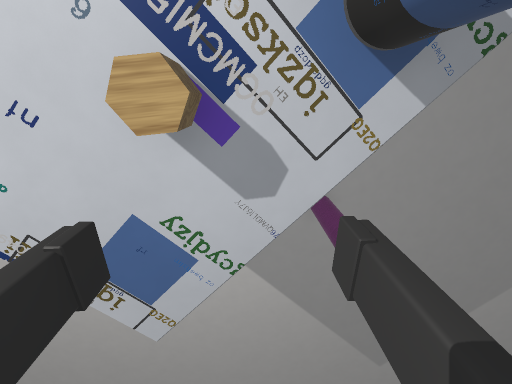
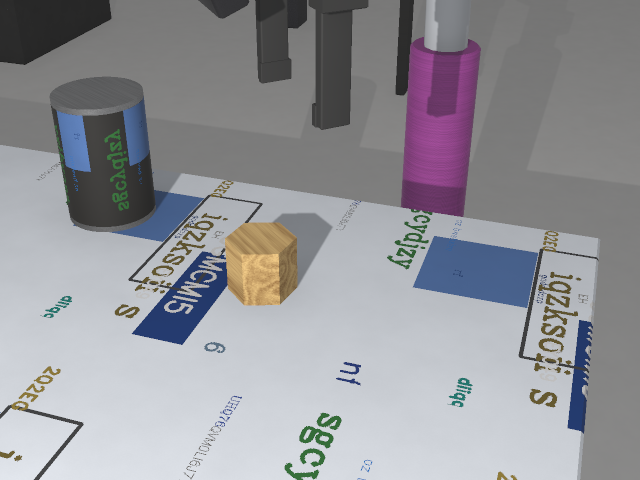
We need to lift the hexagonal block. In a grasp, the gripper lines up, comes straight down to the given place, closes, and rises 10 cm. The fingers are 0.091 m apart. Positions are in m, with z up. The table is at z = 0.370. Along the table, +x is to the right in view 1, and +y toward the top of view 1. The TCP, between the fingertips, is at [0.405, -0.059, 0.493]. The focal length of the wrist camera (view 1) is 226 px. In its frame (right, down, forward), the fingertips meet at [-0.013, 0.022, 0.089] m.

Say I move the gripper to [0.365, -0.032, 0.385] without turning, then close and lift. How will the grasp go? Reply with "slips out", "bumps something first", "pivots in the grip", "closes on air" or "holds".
slips out

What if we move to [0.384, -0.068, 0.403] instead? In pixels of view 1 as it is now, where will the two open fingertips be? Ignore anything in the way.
[146, 191] and [264, 189]

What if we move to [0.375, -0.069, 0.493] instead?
[32, 275] and [260, 268]

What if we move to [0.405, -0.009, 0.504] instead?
[31, 117] and [372, 116]
